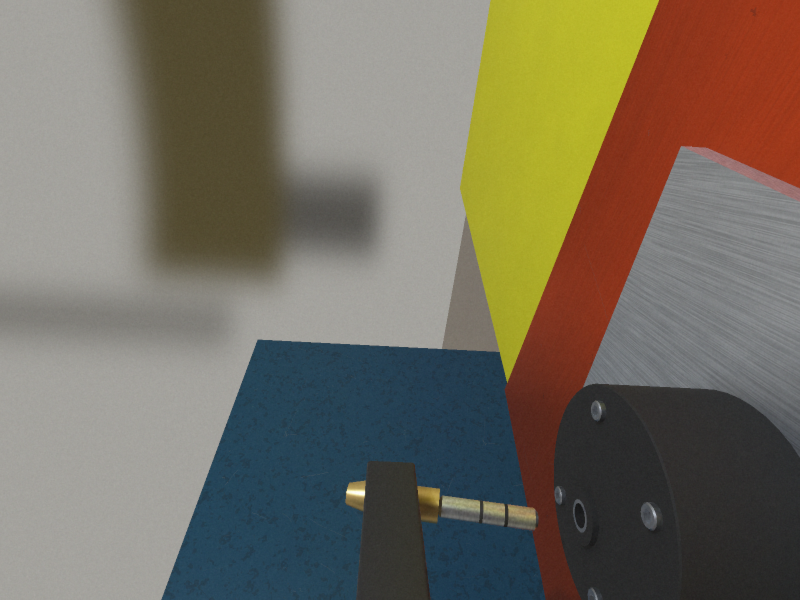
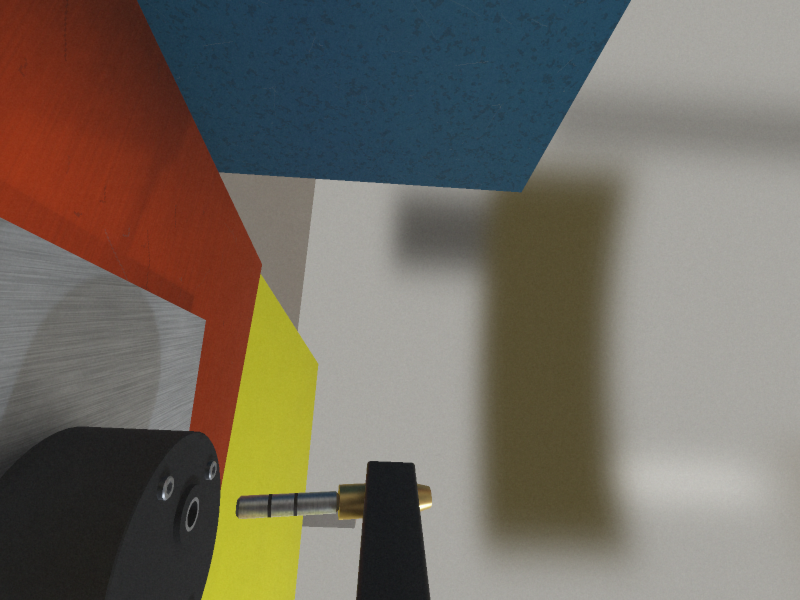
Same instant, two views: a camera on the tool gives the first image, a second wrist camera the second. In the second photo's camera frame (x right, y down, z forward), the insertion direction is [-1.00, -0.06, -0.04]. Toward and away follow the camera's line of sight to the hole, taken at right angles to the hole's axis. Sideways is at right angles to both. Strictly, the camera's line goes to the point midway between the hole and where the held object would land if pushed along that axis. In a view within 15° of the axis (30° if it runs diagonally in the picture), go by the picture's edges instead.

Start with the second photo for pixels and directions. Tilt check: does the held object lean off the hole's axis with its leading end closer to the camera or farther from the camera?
Closer
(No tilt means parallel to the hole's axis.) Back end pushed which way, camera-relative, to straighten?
Toward the camera.
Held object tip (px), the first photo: (536, 519)
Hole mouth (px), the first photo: (579, 515)
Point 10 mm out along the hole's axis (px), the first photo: (547, 514)
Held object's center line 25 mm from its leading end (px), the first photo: (454, 508)
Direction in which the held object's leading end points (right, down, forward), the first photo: [0.99, 0.09, -0.11]
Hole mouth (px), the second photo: (192, 514)
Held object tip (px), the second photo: (237, 507)
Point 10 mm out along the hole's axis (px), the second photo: (226, 515)
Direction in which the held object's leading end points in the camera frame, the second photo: [-0.98, -0.03, -0.19]
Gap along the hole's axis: 13 mm
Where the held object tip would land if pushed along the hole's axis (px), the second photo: (193, 505)
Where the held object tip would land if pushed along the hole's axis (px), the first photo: (578, 521)
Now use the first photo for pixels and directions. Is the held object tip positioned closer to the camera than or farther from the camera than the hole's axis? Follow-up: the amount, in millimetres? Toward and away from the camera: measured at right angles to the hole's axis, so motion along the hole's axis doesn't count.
2 mm farther
